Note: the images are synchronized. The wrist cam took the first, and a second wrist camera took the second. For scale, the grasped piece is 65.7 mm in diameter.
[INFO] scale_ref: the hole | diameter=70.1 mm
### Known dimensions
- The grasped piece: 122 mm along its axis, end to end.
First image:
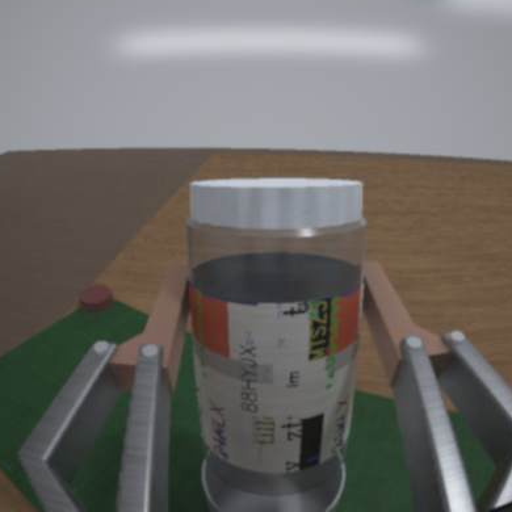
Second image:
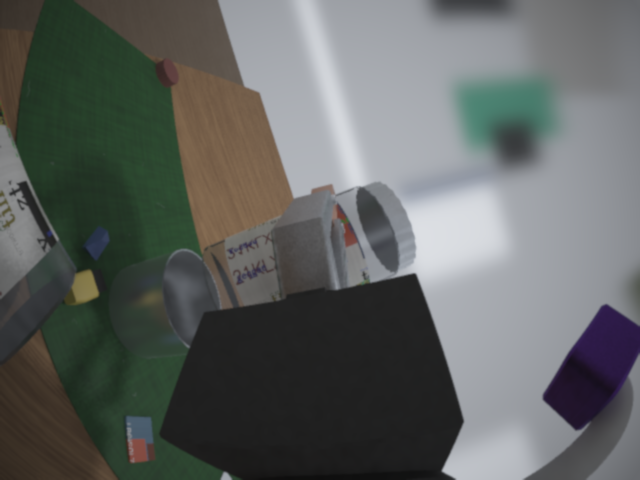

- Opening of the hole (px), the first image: [273, 469]
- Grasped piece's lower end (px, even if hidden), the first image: [274, 447]
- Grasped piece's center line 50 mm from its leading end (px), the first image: [275, 359]
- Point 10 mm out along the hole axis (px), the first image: [274, 460]
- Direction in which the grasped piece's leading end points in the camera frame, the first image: [0.01, 1.00, 0.09]
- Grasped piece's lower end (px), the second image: [224, 293]
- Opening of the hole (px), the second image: [195, 300]
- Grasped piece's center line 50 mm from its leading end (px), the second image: [293, 265]
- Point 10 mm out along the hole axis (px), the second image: [207, 297]
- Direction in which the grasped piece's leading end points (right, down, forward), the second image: [-0.92, 0.38, -0.12]
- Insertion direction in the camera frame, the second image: [-0.96, 0.26, 0.10]
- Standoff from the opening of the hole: 23.0 mm
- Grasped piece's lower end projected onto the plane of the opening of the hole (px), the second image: [195, 300]
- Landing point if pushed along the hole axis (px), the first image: [273, 470]

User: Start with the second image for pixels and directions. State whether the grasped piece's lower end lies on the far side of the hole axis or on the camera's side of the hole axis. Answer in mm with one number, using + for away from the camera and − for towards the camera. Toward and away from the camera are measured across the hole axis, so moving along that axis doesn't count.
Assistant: 0.0

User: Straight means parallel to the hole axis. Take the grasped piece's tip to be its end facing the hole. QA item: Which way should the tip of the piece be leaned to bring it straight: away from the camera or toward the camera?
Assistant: The tip should be leaned 12° away from the camera.

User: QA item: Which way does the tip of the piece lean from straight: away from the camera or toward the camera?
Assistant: The tip leans 12° toward the camera.

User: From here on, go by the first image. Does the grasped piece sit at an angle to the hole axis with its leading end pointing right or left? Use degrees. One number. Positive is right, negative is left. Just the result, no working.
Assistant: +1
